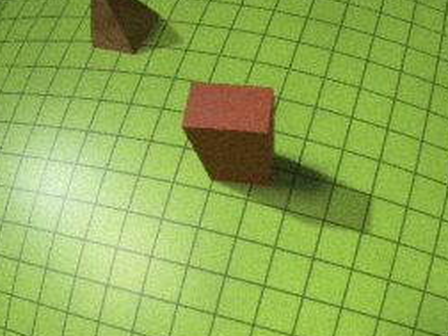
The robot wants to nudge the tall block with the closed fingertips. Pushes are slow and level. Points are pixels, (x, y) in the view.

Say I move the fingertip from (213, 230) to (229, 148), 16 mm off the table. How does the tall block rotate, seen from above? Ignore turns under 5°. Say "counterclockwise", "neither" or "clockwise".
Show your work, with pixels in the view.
In the view, it goes mostly up.
The center of mass is at (236, 141). Projected to the push's height, it's at (240, 155).
The push's line passes left of the center of mass.
Pushing up, left of the center of mass, turns it clockwise.
Answer: clockwise
